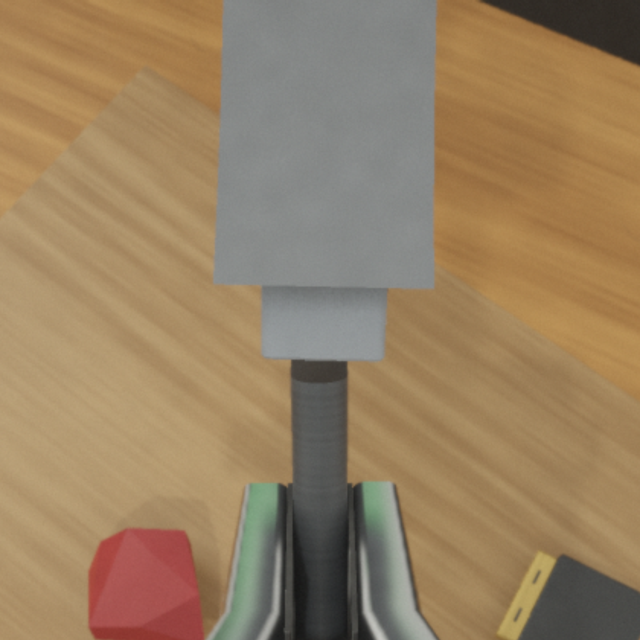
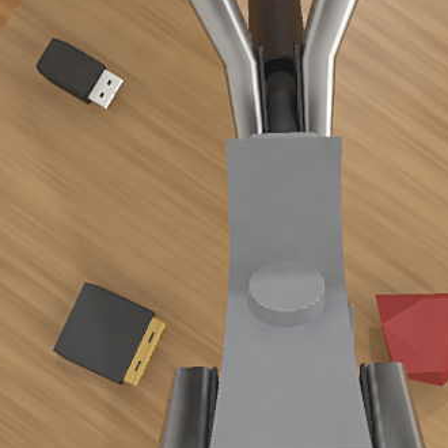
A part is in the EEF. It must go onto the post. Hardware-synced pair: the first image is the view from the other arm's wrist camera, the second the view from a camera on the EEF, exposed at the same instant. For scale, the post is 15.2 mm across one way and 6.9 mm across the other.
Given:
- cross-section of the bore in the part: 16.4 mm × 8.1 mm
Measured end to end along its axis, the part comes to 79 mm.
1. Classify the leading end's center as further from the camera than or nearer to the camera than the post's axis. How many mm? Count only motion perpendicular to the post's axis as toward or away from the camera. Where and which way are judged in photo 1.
10.5 mm nearer
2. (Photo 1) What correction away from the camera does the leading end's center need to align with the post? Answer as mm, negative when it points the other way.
10.5
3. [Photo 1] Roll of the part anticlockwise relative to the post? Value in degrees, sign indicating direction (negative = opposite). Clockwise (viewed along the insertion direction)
-2
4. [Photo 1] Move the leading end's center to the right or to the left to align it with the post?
left
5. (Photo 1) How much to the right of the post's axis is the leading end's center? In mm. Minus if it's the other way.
0.7
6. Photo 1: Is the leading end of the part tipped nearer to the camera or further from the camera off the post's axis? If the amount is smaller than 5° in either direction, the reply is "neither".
neither
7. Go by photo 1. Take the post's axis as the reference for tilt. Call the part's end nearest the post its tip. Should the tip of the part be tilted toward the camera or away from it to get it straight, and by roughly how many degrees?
Away from the camera, 2°
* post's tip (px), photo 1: x=319, y=363
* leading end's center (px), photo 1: x=324, y=336
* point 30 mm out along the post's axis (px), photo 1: x=316, y=94
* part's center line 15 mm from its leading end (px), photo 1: x=328, y=192
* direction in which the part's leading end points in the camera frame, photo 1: [-0.01, 0.90, 0.43]
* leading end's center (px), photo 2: x=284, y=179
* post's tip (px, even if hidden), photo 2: x=289, y=206
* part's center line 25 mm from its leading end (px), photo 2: x=286, y=263
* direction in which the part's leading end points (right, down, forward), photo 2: [0.00, -0.76, 0.64]
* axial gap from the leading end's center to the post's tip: 6.2 mm
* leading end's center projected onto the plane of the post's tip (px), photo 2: x=283, y=161
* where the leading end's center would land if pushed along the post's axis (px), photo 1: x=325, y=391
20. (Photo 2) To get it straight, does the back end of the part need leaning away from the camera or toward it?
Toward the camera
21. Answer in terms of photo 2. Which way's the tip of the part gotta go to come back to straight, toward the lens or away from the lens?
Away
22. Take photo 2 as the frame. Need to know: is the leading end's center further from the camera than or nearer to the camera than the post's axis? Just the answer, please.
nearer
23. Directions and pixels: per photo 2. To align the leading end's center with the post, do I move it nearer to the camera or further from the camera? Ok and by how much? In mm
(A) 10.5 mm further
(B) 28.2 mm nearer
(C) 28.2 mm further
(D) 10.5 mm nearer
A
